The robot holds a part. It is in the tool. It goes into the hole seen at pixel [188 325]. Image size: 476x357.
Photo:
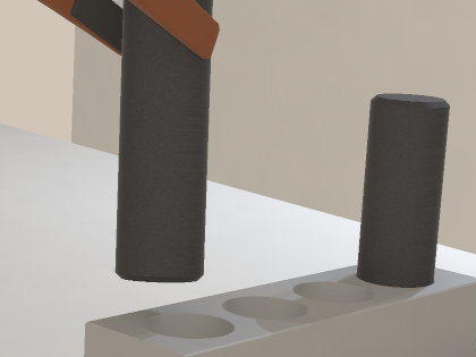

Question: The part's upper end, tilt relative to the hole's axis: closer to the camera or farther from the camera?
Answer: farther

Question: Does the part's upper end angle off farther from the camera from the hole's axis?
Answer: yes

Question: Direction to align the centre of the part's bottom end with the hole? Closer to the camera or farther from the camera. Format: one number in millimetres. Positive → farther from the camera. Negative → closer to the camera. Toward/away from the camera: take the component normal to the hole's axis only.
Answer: -14

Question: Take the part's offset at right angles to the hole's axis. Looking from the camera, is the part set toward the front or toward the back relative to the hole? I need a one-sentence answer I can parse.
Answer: It is set toward the back.

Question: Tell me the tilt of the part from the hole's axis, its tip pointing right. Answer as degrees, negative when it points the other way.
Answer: 1

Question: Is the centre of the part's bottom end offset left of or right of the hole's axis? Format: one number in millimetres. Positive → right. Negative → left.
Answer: -11

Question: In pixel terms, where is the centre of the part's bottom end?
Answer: [159, 279]

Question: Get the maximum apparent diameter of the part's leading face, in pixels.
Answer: 76

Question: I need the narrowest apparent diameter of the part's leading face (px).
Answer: 7

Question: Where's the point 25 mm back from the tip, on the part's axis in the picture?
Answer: [161, 204]

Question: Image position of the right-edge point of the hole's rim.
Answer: [234, 327]

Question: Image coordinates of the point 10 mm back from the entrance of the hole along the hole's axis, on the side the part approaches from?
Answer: [190, 295]

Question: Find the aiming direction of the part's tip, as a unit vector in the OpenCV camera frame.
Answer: [-0.03, 1.00, 0.06]

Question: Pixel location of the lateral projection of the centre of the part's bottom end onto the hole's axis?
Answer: [190, 290]

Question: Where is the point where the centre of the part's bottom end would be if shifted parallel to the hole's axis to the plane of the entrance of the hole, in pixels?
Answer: [157, 312]
